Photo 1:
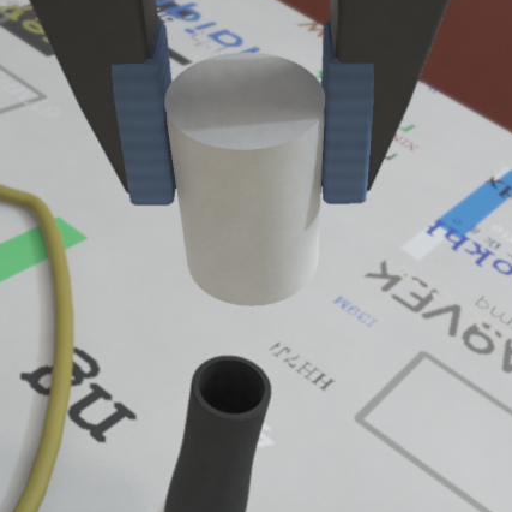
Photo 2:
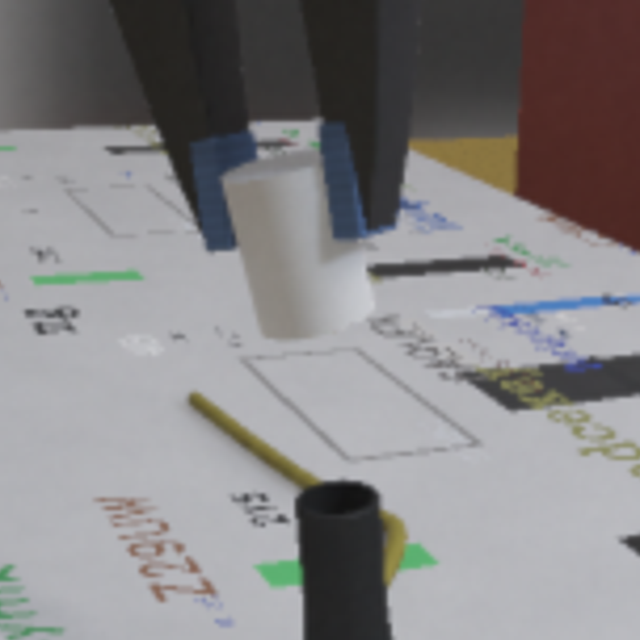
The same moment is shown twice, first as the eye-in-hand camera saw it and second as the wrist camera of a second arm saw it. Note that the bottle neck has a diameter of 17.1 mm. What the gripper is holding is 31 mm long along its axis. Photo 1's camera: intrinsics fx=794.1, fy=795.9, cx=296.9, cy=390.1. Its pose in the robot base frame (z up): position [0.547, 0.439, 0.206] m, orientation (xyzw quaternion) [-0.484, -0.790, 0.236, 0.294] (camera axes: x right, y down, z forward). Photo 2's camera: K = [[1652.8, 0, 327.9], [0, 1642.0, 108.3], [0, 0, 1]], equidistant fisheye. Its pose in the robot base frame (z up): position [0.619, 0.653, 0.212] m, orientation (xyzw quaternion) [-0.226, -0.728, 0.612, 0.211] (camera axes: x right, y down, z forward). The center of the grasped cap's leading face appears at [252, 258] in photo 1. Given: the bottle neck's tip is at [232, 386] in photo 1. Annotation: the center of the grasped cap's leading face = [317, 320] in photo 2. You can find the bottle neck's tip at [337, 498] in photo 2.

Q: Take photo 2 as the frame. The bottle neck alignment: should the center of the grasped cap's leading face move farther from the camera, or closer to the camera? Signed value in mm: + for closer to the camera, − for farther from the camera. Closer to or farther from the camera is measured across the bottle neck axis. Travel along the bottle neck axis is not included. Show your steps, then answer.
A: Photo 2: leading end at [317, 320], bottle neck at [337, 498]
Photo 1: leading end at [252, 258], bottle neck at [232, 386]
Let g be the gap along the axis, d the offset away from photo 2's camera, and s the offset to the right in photo 2
s ≈ -1.3 mm
In photo 2 it looks 33.9 mm out along the axis: 0.89 g + 0.45 d = 33.9
In photo 1 it looks -1.2 mm across the axis (right is positive): -0.64 d + 0.77 s = -1.2
Solving: g = 37.9 mm, d = 0.3 mm
=> 0.3

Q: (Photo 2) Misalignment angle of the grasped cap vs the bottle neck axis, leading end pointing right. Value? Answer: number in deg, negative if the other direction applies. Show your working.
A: Leading end at [317, 320]
30 mm back along its center line: [280, 169]
If it were straight, that would be at [306, 169]
The difference has a component of 25.8 px left
At about 5.42 px/mm, that's 25.8 / 5.42 = 4.8 mm
Its tail end leans asin(4.8 / 30) = 9° that way, so its leading end points right
=> 9

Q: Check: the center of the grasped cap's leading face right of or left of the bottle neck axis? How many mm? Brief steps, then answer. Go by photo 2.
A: Leading end at [317, 320], bottle neck at [337, 498]
Gap along the axis ≈ 37.9 mm
Pushed straight on, it lands at [331, 497]
Its miss has a component of 6.4 px left
Scale that way ≈ 5.08 px/mm
Offset = 6.4 / 5.08 = 1.3 mm
=> 1.3 mm left

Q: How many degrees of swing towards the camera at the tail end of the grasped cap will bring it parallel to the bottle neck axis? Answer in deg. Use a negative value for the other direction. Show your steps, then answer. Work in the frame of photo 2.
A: If it were straight, the grasped cap would be seen about 69° from end-on
It's seen about 74° from end-on
Its tail end leans 74 - 69 = 5° farther from the camera, so its leading end points closer to the camera
=> 5

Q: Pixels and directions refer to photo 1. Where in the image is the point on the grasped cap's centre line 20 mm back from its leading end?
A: [248, 163]

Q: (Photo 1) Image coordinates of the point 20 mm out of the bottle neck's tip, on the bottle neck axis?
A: [245, 324]

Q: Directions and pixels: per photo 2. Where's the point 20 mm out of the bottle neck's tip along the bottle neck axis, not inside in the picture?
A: [330, 406]

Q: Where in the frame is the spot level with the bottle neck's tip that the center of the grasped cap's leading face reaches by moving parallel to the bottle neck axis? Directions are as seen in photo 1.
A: [226, 387]

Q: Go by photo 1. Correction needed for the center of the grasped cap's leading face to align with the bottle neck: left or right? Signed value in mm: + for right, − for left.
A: 1.2

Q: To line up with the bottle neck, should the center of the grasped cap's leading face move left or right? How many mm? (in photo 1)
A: 1.2 mm right
